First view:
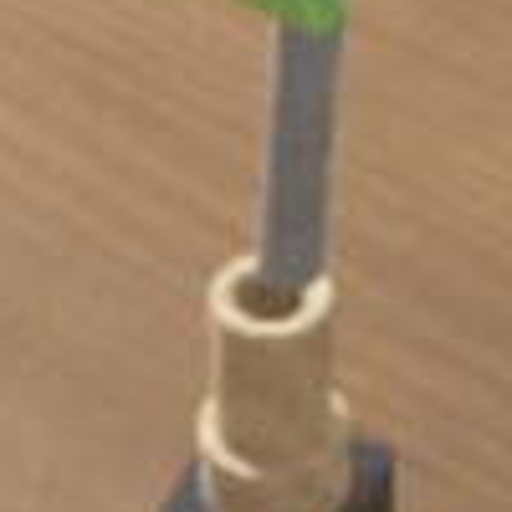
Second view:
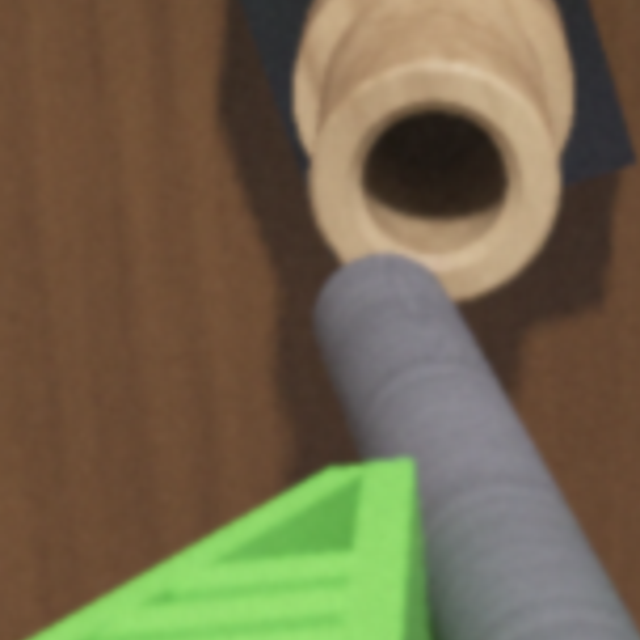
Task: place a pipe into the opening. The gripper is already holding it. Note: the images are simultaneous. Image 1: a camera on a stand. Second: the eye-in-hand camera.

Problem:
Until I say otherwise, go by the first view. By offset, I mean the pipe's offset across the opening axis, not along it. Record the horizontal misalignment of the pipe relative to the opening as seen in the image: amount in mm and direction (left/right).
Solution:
2 mm right

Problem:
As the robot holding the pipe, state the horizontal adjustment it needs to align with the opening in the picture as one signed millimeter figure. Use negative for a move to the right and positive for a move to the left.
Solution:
+2 mm

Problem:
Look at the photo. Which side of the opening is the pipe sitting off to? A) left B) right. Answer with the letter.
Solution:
B

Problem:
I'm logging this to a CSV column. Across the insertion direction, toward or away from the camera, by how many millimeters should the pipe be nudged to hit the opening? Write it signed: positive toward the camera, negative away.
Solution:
-6

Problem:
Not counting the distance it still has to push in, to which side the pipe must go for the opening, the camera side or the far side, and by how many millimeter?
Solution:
To the far side, 6 mm.

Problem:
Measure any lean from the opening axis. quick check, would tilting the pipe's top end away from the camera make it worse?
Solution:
yes

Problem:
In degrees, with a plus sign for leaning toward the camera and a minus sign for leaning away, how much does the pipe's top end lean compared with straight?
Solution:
-7.7°

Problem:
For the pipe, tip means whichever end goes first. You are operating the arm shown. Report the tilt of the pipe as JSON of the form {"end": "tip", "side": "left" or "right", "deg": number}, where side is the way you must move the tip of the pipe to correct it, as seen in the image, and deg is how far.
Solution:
{"end": "tip", "side": "right", "deg": 4.5}
